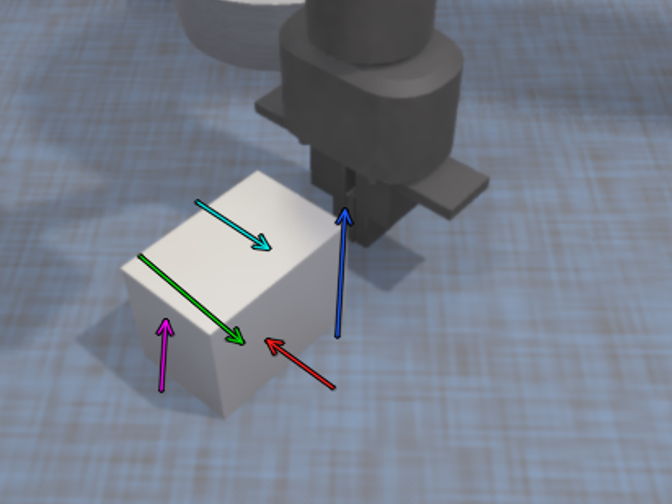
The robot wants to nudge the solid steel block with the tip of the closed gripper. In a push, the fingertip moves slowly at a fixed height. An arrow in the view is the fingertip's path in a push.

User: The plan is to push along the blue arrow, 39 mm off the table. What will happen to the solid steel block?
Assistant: It slides, and turns counterclockwise by about 25° (seen from above).
